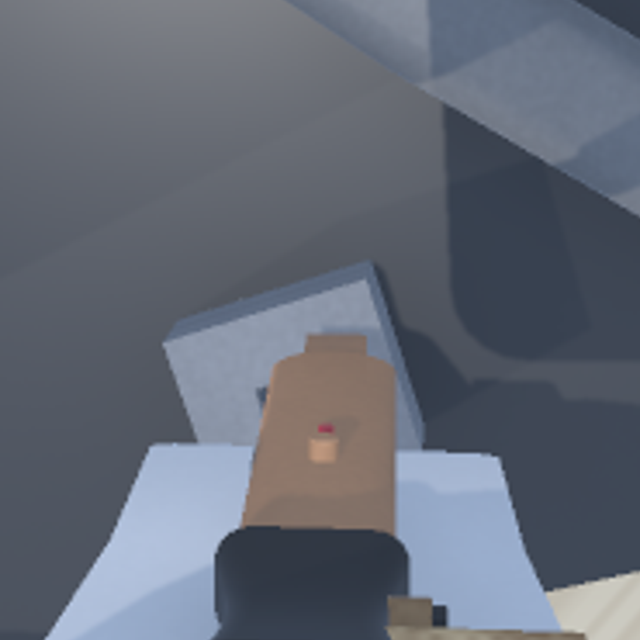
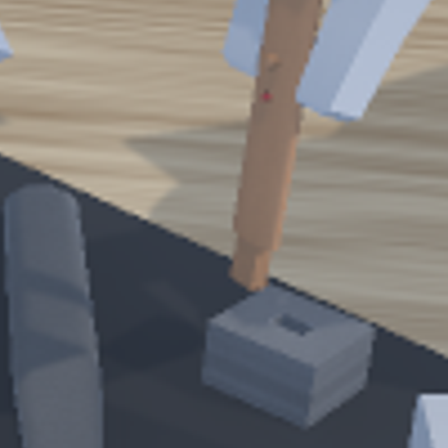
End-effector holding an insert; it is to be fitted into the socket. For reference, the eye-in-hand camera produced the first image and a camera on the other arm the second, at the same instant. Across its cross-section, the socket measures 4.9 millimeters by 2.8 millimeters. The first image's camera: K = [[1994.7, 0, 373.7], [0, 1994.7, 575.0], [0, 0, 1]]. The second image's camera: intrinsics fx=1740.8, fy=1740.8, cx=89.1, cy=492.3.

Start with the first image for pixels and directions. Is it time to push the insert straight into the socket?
No. Tilt the insert's back end 4 deg up in the image, pivoting on its tip. Twist it 20 deg counterclockwise, as seen from its back end. Move the insert 3.6 mm left and 5.0 mm down in the image. Then guide it straight in.
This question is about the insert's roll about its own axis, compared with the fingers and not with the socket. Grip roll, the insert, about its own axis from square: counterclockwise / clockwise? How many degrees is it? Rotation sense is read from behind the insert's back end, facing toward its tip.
0 deg
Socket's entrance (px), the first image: [293, 398]
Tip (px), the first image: [337, 348]
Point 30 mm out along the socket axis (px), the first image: [255, 512]
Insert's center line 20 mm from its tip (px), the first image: [327, 437]
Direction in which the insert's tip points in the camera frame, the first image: [0.01, -0.39, 0.92]
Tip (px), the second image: [247, 282]
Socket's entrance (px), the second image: [292, 324]
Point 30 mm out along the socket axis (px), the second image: [324, 97]
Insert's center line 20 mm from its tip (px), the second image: [273, 128]
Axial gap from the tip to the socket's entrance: 5.4 mm
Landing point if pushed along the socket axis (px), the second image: [242, 320]
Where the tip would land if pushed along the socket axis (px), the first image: [341, 333]
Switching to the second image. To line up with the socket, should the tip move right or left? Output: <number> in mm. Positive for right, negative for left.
6.2
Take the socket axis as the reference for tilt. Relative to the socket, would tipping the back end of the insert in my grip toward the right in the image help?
No
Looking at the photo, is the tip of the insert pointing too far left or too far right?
It's pointing too far left.
